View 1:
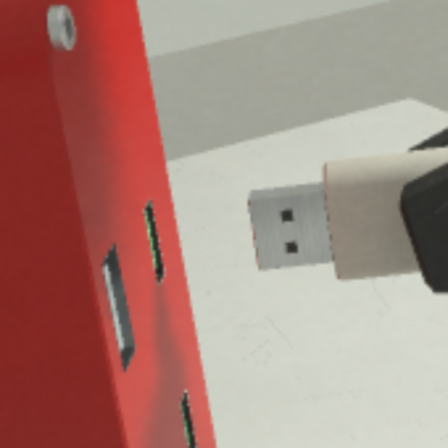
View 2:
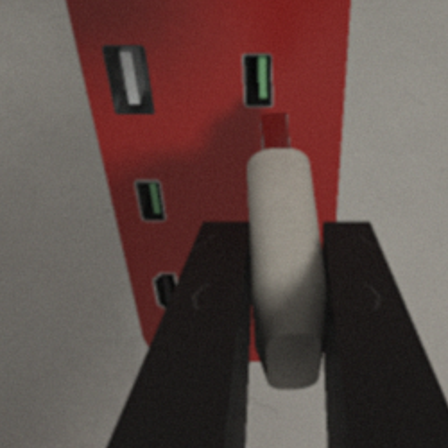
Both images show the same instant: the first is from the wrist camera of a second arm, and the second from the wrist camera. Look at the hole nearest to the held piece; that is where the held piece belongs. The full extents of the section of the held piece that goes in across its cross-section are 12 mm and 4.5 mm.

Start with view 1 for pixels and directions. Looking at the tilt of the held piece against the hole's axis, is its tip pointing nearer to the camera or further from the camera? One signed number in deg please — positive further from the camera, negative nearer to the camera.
-4

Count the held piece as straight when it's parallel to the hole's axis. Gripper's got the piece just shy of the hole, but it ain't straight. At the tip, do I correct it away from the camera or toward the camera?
Away

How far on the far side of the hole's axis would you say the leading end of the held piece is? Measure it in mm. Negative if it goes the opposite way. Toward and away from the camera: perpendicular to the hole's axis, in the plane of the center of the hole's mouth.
3.4

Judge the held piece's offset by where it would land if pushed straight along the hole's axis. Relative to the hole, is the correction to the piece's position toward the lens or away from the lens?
Toward the lens

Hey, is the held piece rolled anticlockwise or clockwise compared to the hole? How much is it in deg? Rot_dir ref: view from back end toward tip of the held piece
0°

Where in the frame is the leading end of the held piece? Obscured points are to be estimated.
x=253, y=230

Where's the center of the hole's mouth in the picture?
x=154, y=242

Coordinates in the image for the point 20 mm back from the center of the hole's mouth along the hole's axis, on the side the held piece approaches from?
x=280, y=230

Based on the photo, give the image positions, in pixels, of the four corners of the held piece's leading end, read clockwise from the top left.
x=249, y=190, x=259, y=260, x=258, y=271, x=247, y=199

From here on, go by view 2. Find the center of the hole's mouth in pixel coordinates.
x=257, y=81

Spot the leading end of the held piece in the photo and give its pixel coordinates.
x=274, y=138

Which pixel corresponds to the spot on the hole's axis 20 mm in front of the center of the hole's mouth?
x=254, y=153

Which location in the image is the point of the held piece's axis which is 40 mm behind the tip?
x=292, y=346

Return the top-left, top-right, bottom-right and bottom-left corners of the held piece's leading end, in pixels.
x=260, y=112, x=286, y=111, x=286, y=162, x=262, y=163

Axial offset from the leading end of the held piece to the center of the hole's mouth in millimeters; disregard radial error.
15.3 mm

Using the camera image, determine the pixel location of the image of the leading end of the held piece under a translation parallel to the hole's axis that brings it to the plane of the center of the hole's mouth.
x=275, y=84

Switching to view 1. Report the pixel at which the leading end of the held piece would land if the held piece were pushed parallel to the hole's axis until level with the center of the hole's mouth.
x=159, y=239
